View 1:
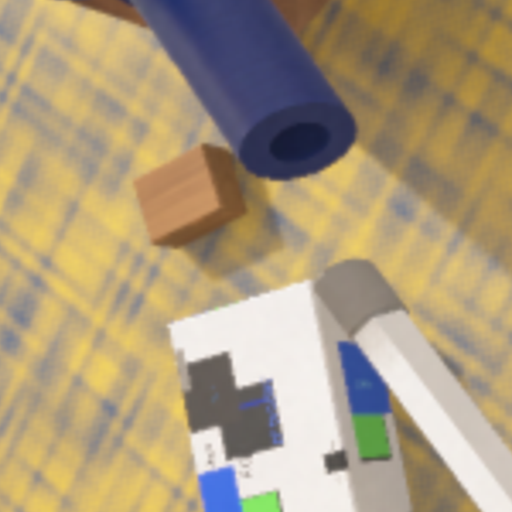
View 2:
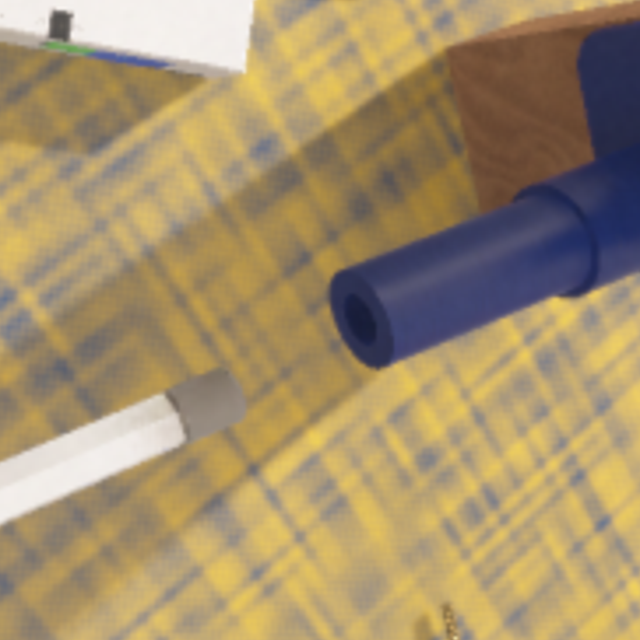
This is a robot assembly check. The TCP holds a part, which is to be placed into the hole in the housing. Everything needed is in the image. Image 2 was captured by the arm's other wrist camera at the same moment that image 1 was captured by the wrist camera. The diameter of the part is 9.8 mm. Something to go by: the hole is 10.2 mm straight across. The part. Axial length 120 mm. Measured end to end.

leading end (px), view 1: (342, 274)
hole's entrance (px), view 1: (300, 142)
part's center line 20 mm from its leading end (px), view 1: (411, 366)
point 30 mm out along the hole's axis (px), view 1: (388, 270)
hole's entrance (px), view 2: (359, 319)
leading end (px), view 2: (234, 391)
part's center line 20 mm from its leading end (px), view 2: (127, 438)
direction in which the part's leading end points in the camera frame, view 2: [0.91, -0.37, 0.21]
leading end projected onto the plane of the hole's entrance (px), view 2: (394, 326)
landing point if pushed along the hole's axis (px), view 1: (243, 129)
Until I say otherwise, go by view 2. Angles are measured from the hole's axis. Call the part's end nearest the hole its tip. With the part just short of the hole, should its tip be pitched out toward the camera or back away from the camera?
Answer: Back away from the camera
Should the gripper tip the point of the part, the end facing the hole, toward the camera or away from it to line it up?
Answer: Away from it
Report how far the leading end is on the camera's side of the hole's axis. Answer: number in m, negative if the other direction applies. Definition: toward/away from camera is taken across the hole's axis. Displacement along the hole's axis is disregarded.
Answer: 0.0105
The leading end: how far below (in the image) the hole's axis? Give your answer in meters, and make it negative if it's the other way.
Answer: 0.0033
